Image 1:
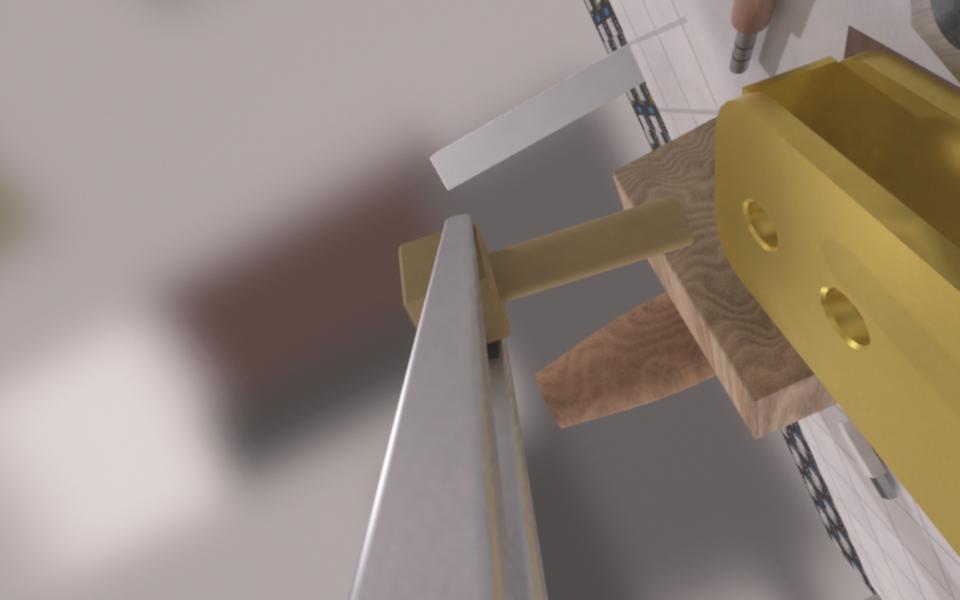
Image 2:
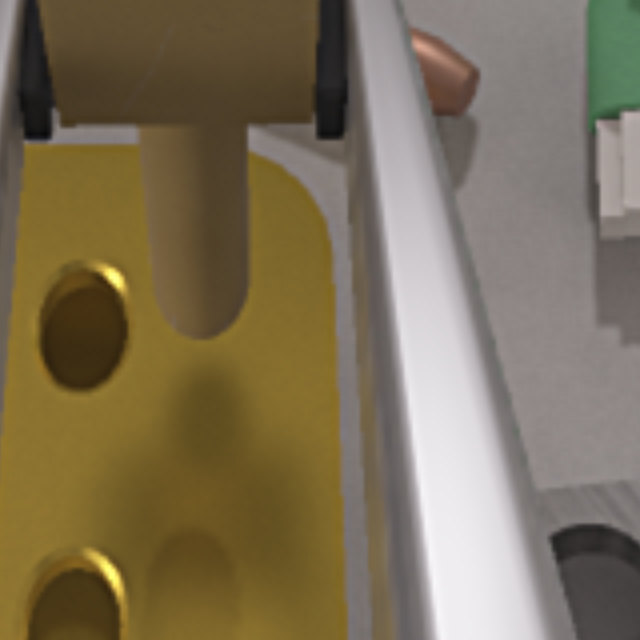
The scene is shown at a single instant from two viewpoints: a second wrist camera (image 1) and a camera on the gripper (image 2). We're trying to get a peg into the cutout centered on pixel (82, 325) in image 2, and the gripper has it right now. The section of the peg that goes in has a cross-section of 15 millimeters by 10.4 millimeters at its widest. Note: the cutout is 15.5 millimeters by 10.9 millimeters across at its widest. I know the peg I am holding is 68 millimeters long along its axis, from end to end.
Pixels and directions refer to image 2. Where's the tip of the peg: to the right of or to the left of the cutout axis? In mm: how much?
14 mm right
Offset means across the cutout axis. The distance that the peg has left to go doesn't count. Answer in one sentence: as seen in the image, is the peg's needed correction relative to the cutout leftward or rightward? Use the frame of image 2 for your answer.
Its needed correction is leftward.
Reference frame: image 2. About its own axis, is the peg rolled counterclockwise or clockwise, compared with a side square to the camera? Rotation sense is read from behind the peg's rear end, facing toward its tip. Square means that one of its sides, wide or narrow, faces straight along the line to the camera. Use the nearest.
Clockwise
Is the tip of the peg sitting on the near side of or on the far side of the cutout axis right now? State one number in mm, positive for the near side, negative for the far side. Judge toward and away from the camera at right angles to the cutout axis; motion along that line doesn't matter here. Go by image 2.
+5
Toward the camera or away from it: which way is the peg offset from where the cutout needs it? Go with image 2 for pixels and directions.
Toward
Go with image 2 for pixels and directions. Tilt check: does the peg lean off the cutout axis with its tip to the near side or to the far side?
Near side
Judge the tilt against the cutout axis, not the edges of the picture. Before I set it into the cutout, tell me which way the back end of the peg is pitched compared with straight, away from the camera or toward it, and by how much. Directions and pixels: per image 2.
Away from the camera by 4°
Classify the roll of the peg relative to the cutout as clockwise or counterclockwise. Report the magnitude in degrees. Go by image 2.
0°
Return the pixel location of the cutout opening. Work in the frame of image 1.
x=759, y=225
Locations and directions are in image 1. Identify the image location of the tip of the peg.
x=680, y=219
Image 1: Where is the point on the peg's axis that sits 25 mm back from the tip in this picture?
x=579, y=251
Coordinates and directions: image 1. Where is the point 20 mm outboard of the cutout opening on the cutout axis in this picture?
x=686, y=251
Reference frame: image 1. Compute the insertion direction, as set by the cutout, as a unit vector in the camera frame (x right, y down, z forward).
[0.94, -0.33, -0.03]
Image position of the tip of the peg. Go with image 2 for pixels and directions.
x=201, y=276
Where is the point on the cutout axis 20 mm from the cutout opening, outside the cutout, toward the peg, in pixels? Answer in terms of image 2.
x=69, y=256
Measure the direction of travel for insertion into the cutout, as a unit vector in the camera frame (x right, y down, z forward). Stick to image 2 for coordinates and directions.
[0.02, 0.51, 0.86]
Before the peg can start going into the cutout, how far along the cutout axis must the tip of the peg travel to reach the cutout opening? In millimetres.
23 mm
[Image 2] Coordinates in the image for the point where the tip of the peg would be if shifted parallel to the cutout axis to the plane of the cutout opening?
x=204, y=353
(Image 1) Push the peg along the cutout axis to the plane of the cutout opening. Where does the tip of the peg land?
x=770, y=188
